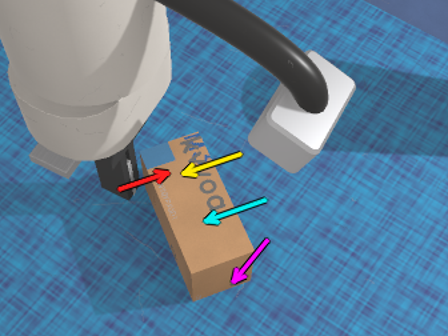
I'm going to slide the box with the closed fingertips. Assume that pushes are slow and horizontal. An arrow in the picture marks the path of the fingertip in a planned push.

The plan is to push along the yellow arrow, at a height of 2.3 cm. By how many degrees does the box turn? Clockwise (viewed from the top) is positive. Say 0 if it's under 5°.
-25
